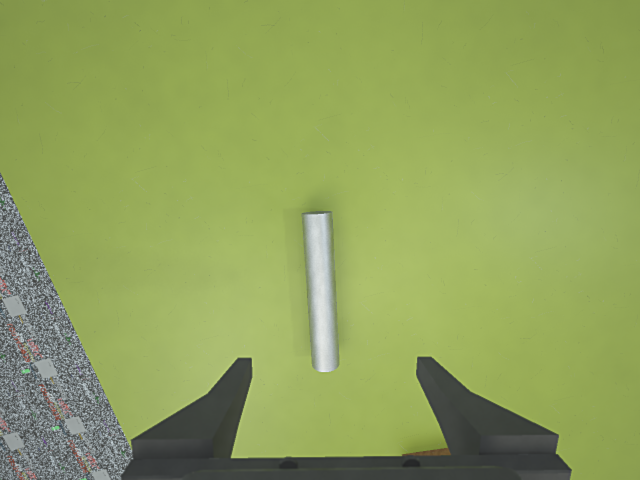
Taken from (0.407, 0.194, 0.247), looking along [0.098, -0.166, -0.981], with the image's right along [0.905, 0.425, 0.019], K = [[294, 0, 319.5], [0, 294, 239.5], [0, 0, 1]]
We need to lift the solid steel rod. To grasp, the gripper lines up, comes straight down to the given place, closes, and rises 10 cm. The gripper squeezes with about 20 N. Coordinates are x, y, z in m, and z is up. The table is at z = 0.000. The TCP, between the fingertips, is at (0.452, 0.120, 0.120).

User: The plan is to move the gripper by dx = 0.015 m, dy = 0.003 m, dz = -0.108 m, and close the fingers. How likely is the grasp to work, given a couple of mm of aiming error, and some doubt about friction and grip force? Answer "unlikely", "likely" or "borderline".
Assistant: likely
